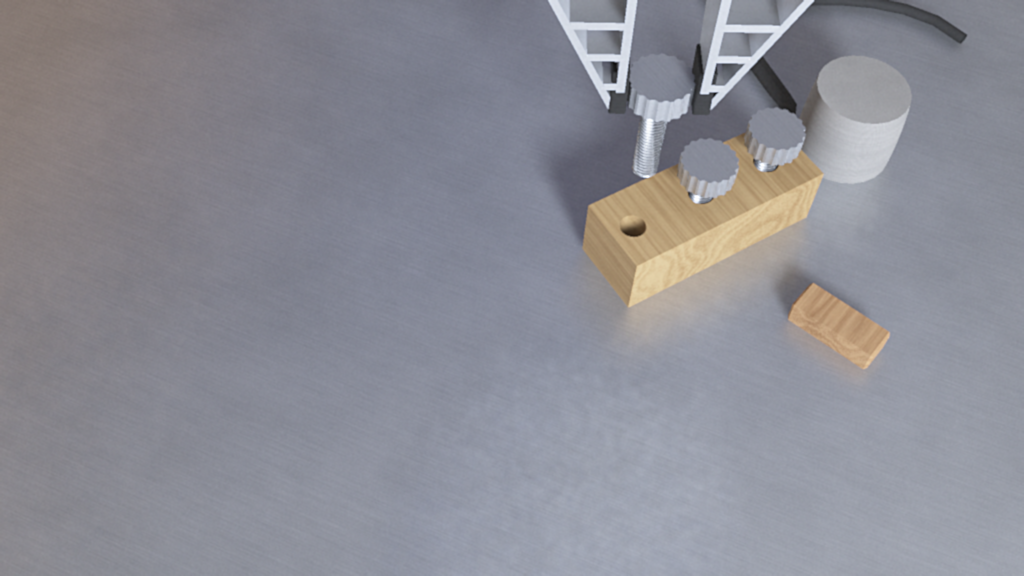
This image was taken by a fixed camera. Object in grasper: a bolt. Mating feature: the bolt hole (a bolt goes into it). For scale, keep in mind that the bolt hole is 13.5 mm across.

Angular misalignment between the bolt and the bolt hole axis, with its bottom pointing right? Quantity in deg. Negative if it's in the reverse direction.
+0.3

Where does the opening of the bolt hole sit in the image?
[632, 226]

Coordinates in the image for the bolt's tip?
[644, 168]

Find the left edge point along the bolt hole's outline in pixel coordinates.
[619, 223]

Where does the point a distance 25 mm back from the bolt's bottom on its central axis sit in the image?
[651, 131]

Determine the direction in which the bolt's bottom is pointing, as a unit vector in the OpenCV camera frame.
[-0.03, 0.56, 0.83]

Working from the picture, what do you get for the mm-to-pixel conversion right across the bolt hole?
2.0

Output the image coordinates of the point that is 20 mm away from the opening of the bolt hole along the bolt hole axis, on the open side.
[637, 201]

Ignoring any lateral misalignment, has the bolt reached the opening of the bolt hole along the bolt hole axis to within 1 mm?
No

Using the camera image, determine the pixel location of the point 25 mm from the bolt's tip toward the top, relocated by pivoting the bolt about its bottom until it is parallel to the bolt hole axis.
[651, 131]

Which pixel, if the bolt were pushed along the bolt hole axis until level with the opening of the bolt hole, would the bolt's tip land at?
[632, 226]
